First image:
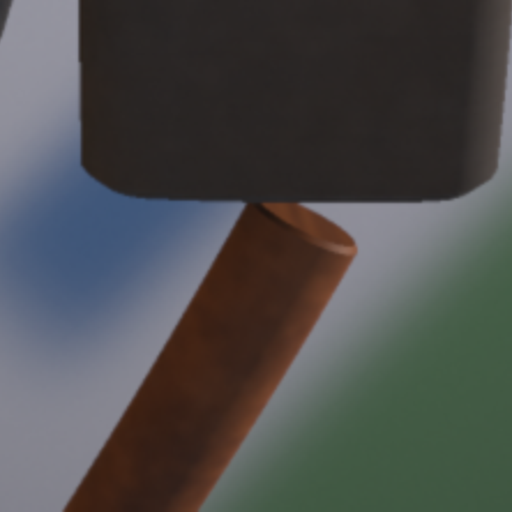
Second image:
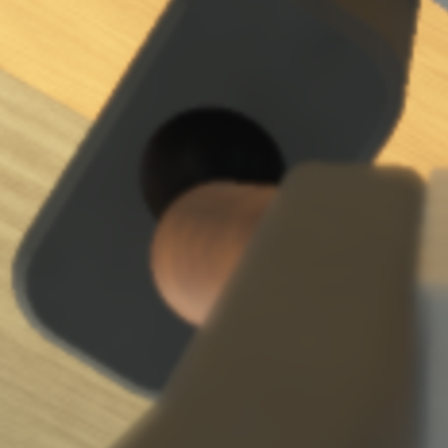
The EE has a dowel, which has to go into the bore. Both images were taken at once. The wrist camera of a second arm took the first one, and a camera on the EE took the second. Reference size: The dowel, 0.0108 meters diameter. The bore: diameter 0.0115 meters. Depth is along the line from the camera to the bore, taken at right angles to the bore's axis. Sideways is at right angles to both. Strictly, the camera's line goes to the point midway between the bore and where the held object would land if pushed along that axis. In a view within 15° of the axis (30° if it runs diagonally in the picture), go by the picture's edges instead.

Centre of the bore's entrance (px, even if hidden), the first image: [270, 158]
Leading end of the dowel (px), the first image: [306, 219]
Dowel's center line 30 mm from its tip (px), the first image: [150, 479]
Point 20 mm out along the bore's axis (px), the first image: [262, 337]
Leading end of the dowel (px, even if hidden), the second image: [220, 255]
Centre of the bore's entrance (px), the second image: [213, 178]
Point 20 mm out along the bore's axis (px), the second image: [172, 267]
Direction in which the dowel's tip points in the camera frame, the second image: [-0.44, 0.06, 0.89]
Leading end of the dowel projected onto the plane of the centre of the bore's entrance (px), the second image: [227, 236]
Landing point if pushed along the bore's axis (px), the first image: [308, 176]

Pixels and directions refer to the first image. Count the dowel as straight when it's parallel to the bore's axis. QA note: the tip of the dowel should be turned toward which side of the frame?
Left

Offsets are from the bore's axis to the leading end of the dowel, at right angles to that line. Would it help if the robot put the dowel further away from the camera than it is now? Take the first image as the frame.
Yes

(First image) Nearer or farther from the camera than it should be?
nearer

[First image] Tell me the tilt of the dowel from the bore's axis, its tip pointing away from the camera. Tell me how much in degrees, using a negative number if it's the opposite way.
+16.0

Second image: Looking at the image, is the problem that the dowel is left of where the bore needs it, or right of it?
It's right of it.

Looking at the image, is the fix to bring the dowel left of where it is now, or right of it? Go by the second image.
The fix is to bring it left.
